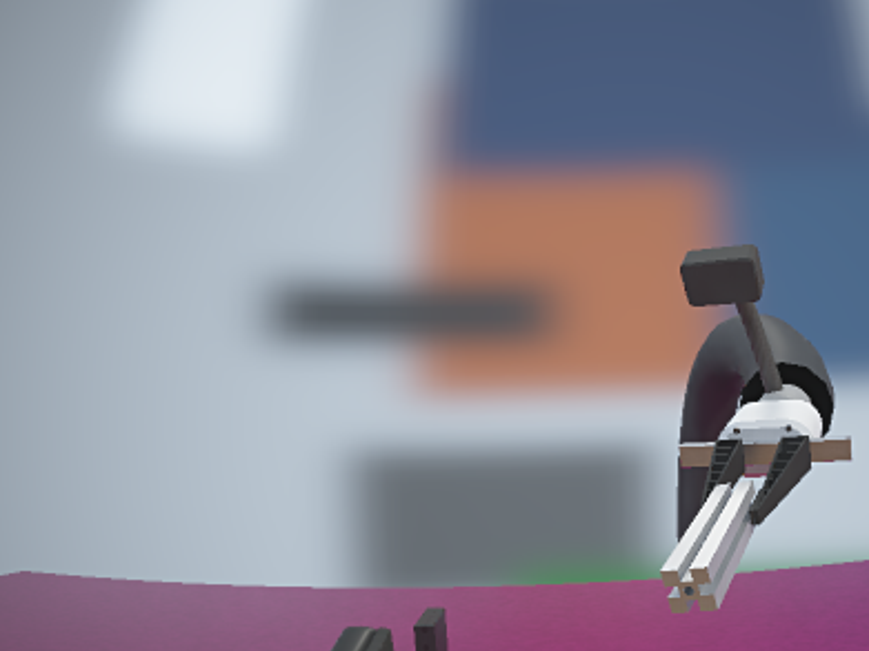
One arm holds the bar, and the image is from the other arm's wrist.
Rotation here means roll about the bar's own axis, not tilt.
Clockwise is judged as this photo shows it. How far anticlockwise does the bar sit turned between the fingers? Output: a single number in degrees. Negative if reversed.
+7
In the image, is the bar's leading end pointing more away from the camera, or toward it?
toward
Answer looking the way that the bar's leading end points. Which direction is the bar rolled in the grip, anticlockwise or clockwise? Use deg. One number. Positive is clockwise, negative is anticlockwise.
+7
